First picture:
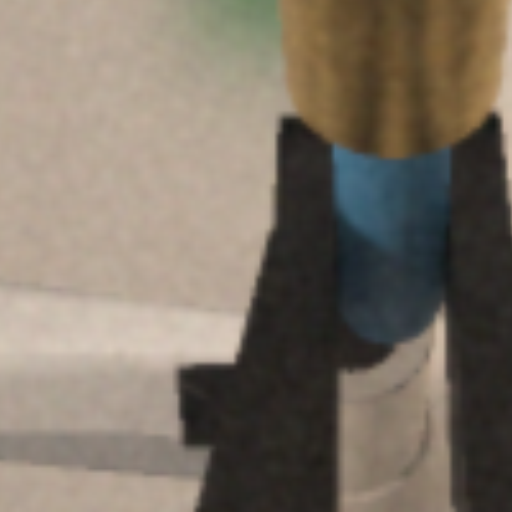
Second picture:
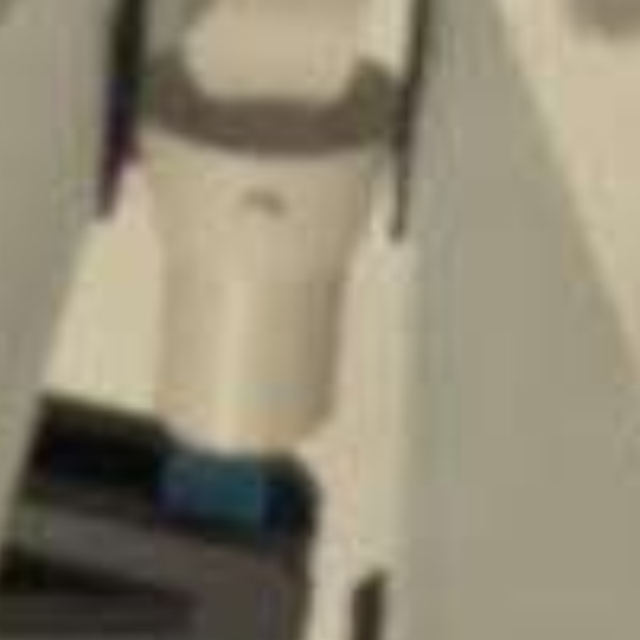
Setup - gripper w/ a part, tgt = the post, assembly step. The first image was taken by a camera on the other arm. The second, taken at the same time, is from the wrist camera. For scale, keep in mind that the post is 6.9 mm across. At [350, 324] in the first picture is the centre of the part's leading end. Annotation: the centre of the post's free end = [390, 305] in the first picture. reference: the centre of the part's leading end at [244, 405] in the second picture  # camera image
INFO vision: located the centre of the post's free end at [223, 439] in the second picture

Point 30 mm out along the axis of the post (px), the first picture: [387, 483]
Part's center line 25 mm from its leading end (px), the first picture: [342, 488]
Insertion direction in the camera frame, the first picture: [0.04, -0.65, -0.76]
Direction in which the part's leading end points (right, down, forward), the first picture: [0.08, -0.70, -0.71]
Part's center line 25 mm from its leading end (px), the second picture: [273, 75]
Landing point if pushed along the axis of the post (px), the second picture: [235, 463]
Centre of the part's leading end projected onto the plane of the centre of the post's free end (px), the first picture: [349, 292]

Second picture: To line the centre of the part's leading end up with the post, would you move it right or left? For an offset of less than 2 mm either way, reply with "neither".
neither

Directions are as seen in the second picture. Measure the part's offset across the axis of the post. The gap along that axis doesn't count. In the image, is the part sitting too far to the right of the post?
Yes

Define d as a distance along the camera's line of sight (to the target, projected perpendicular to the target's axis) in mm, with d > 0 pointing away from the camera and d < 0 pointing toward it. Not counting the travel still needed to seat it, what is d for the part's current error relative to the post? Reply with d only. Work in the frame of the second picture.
-2.8

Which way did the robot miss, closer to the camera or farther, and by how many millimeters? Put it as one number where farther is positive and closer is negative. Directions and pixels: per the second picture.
-2.8 mm

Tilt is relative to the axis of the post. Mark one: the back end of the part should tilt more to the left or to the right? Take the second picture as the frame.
right

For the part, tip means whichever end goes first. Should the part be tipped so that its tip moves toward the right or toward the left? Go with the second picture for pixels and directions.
Its tip should move toward the left.

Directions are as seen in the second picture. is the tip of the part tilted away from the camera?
yes

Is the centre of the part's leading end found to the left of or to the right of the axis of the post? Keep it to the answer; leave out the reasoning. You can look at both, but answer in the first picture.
Left

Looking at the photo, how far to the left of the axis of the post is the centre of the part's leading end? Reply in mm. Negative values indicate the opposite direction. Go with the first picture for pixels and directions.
2.8
